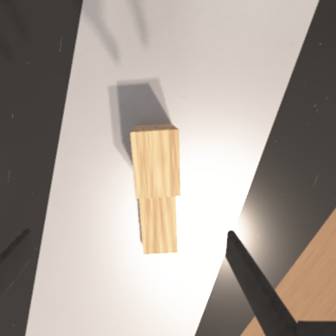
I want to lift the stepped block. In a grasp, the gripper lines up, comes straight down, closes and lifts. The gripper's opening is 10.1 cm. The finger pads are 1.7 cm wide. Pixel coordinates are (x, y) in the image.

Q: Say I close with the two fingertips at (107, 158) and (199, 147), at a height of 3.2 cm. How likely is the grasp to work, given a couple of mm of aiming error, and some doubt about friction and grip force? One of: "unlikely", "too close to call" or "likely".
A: likely
